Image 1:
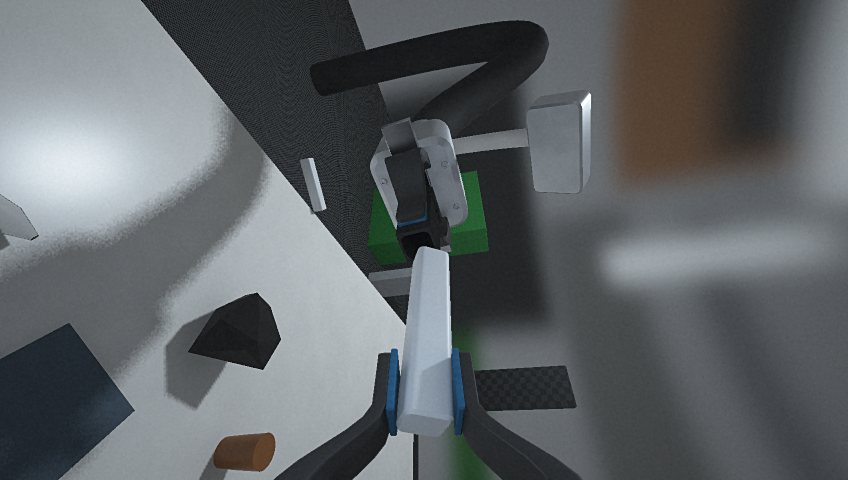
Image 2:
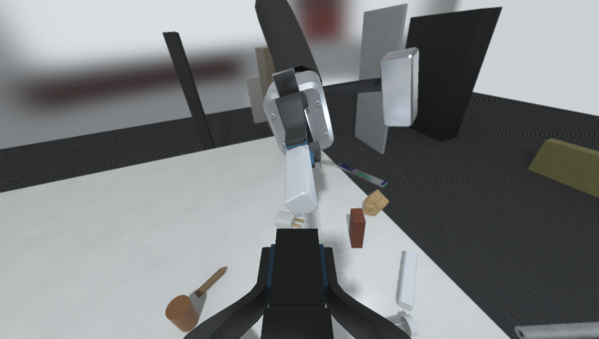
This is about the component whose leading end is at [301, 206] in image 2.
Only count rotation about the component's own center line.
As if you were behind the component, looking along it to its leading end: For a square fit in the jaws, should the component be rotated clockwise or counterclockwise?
Counterclockwise
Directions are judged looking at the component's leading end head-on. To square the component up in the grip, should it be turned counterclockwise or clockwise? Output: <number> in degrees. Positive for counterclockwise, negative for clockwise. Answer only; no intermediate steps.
-17.1
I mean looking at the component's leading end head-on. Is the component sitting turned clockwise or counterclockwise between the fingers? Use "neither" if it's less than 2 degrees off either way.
Counterclockwise
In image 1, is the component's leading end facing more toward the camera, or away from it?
Away
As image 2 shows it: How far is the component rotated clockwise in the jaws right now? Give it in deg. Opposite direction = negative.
-17.1
